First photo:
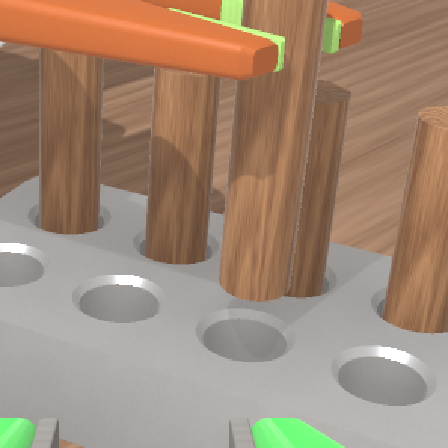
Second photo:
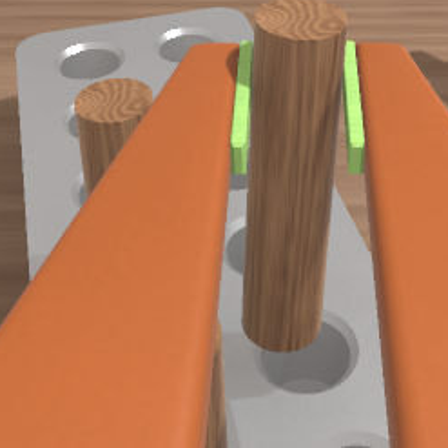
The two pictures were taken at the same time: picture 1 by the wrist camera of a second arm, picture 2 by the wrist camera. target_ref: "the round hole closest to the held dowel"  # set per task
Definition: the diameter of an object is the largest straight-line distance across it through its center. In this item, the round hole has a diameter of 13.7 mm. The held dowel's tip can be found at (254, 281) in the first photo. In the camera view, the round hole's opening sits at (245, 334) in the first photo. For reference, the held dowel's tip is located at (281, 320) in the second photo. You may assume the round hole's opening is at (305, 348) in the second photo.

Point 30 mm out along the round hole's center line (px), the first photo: (263, 163)
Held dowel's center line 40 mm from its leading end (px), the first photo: (280, 46)
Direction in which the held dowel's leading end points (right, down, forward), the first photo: [-0.04, 0.84, 0.54]
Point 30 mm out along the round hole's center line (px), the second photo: (306, 191)
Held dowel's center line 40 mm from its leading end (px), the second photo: (297, 84)
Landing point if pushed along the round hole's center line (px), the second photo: (281, 358)
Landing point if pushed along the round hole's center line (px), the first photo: (249, 321)
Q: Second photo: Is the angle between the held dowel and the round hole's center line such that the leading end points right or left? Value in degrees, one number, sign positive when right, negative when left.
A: -3
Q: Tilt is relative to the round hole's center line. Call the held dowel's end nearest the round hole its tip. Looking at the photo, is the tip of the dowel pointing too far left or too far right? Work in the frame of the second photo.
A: It's pointing too far left.
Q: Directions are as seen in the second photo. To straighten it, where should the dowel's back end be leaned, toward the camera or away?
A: It should be leaned toward the camera.
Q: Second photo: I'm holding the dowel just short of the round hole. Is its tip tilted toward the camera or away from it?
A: Toward the camera.
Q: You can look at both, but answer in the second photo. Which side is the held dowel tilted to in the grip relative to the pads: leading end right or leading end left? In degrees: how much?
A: Left, 3°
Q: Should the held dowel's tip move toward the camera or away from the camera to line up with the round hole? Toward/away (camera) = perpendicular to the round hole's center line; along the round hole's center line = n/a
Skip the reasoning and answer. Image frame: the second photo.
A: Away
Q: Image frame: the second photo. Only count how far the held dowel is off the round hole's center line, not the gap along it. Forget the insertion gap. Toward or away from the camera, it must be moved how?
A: Away from the camera
